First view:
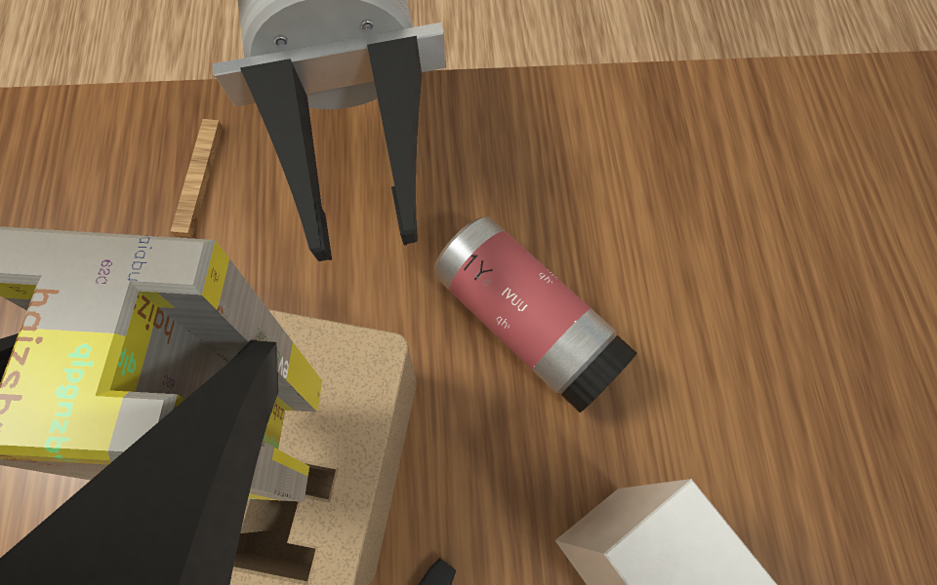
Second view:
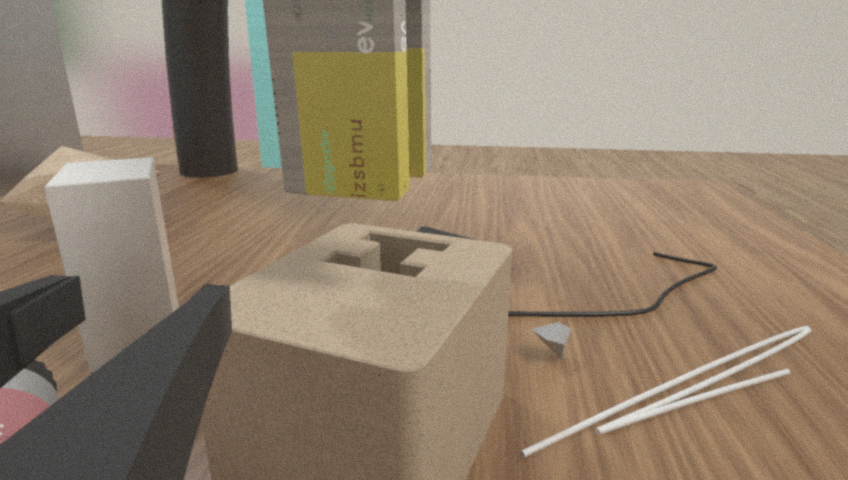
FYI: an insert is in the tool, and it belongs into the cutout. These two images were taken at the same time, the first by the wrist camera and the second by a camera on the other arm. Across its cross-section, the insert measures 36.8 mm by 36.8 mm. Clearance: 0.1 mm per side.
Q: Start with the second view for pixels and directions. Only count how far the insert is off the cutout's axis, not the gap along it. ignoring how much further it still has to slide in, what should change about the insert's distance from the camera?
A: make it farther
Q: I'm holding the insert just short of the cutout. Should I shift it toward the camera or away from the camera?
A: I should shift it away from the camera.
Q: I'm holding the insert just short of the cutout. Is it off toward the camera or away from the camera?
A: It's off toward the camera.
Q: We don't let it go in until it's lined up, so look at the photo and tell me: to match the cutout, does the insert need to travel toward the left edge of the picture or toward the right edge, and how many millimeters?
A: Toward the right edge, 9 mm
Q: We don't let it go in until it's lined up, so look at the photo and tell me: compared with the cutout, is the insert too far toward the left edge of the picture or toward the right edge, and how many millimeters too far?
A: Toward the left edge, 9 mm
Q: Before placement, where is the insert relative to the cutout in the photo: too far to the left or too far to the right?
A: It's too far to the left.
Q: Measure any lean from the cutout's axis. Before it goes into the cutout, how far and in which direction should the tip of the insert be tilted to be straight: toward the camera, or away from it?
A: 2° toward the camera
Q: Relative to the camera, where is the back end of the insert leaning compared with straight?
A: Toward the camera
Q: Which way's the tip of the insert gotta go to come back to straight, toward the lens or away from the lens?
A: Toward
